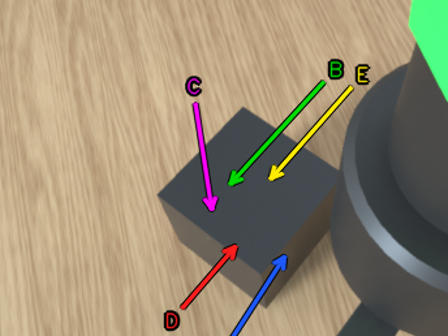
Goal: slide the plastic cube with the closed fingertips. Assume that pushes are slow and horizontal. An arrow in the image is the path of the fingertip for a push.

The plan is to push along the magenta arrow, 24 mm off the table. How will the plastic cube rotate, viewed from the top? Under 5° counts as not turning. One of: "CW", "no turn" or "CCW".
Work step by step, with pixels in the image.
The push goes from (195, 104) to (211, 209).
In the image, it goes mostly down.
The center of mass is at (254, 210).
The push's line passes left of the center of mass.
Pushing down, left of the center of mass, turns it counterclockwise.
Answer: CCW
